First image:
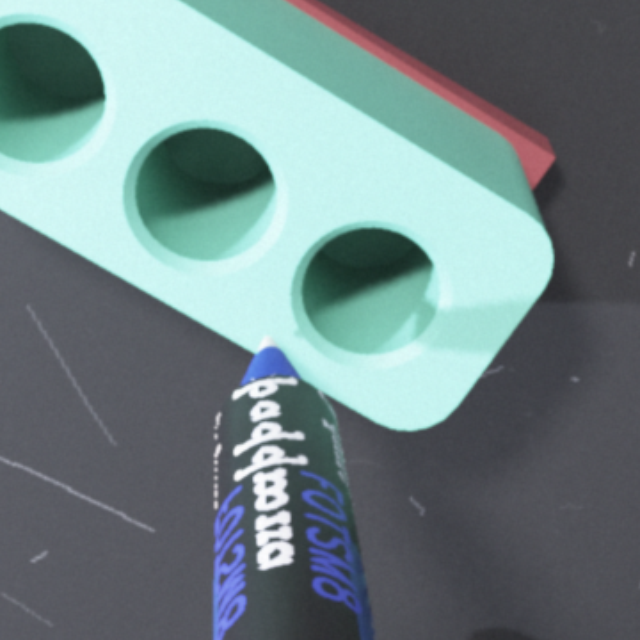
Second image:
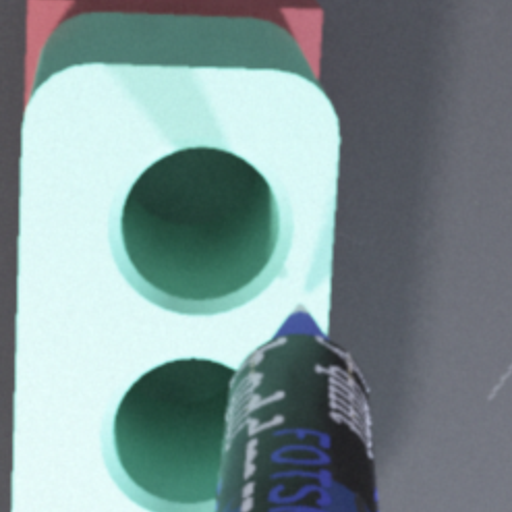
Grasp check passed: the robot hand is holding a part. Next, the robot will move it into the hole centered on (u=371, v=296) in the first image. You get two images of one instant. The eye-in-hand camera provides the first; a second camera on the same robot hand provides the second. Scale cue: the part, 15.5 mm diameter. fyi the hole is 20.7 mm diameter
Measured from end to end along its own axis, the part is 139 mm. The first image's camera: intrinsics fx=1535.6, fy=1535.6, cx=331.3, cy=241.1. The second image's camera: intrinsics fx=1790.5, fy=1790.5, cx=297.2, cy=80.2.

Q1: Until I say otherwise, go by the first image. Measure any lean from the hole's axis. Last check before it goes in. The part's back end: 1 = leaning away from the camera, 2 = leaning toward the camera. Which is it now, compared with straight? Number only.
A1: 2
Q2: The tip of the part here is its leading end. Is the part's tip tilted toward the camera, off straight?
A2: No.
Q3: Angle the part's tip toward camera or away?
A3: toward
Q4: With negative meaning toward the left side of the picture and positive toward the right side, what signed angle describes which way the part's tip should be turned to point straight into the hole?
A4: +4°
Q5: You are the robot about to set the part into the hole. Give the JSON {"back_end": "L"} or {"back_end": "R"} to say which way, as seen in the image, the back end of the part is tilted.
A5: {"back_end": "R"}
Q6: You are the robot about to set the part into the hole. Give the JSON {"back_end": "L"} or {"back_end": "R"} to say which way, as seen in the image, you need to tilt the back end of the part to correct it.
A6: {"back_end": "L"}
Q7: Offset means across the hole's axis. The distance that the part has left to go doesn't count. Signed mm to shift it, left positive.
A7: -15.0 mm
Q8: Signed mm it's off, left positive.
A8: 15.0 mm
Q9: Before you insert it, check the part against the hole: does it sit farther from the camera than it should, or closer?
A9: Farther
